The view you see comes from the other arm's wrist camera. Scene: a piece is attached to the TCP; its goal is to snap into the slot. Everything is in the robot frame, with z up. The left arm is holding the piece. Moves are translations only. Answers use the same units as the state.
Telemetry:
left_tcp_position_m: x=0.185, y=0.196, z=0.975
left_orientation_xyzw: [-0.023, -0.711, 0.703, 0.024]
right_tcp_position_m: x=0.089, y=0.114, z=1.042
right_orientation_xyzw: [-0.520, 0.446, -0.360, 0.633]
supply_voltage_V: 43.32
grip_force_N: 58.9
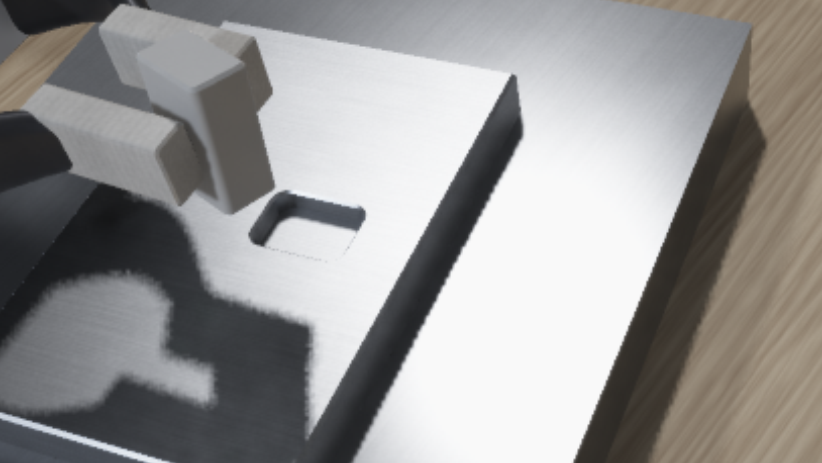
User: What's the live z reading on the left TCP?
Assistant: 0.975 m
